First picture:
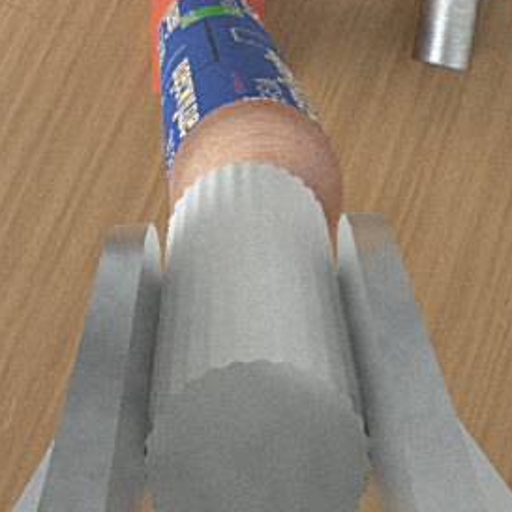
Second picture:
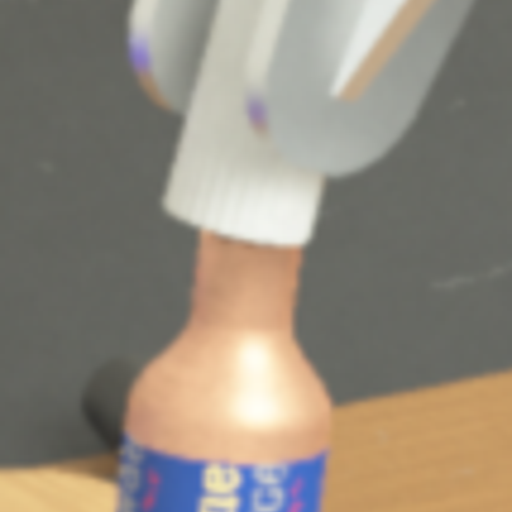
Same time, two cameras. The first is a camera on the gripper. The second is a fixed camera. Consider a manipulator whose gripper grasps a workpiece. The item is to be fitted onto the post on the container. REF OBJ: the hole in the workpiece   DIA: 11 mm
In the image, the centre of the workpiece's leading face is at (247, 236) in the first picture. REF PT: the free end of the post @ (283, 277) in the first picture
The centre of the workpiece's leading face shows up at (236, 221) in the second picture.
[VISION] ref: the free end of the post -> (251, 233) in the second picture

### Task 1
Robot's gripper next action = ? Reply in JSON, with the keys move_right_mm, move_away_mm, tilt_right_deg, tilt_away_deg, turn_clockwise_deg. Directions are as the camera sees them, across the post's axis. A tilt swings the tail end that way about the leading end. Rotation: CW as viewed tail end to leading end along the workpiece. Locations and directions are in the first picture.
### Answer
{"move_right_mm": 2.2, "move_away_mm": 6.4, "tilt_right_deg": 7, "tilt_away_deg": -4, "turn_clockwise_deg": 0}
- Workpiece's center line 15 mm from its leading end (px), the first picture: (252, 346)
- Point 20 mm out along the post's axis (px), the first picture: (325, 413)
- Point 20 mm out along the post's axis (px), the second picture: (273, 51)
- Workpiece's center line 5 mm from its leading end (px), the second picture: (248, 176)
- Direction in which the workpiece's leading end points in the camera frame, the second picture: [-0.28, 0.95, 0.09]
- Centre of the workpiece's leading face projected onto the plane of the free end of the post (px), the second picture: (233, 244)
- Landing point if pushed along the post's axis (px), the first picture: (244, 223)
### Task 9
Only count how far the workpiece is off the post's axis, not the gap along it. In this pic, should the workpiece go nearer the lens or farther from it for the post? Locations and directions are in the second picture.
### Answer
Farther
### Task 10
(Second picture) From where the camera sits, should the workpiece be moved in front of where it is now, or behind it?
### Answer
behind
